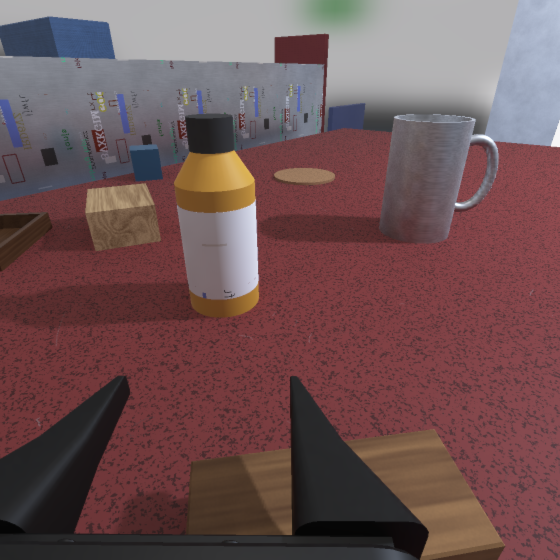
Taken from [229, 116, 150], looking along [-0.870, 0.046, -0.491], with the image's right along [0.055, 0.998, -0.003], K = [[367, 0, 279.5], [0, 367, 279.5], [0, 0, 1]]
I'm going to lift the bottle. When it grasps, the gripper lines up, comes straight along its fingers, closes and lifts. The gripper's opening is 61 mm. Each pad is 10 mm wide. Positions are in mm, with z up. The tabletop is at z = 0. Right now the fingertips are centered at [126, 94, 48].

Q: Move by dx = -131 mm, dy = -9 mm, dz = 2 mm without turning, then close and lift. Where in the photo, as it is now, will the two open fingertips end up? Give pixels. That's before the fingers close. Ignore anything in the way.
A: [173, 241] and [262, 241]

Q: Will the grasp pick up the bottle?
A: Yes.

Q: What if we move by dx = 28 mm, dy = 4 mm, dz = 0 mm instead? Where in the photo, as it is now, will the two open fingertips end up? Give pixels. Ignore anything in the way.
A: [112, 449] and [308, 450]

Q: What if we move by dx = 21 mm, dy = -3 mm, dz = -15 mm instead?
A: [110, 459] and [285, 460]

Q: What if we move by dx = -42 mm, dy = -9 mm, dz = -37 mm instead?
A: [149, 376] and [265, 376]

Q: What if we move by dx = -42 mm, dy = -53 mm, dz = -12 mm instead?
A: [48, 342] and [173, 342]
